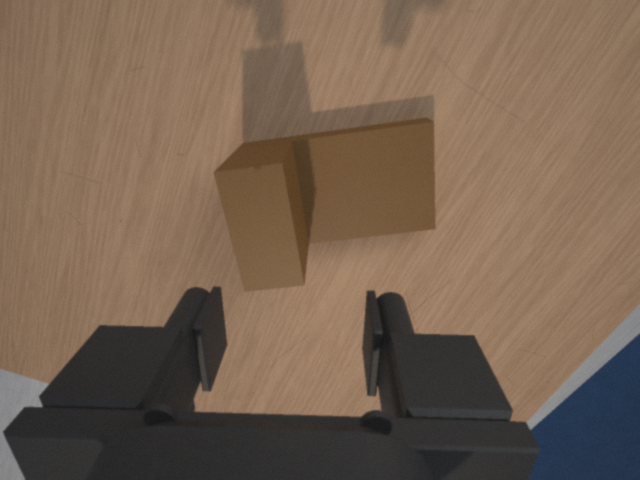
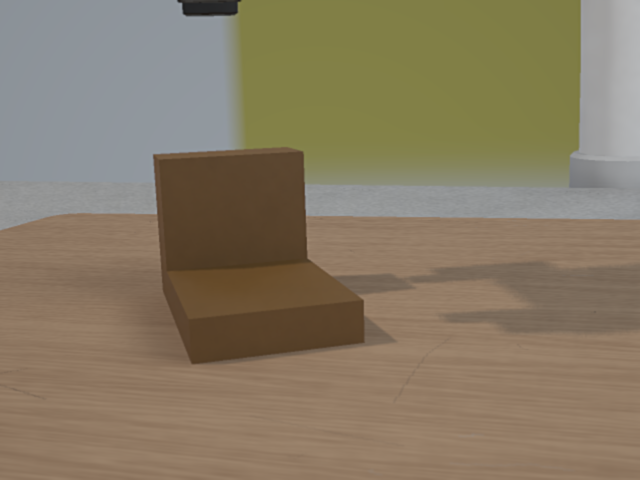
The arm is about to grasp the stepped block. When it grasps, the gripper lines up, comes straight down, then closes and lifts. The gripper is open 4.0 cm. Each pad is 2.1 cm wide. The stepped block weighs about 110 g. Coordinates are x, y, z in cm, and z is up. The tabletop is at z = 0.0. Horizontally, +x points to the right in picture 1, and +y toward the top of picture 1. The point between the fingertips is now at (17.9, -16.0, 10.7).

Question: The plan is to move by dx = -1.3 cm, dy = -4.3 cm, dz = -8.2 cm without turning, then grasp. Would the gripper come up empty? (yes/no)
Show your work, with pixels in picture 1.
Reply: Open fingertips: (246, 288) and (322, 290)
Their height above the table: 2.4 cm
Way in: clear.
Between the pads: nothing. They close 0.7 cm to the side of it.
Answer: yes
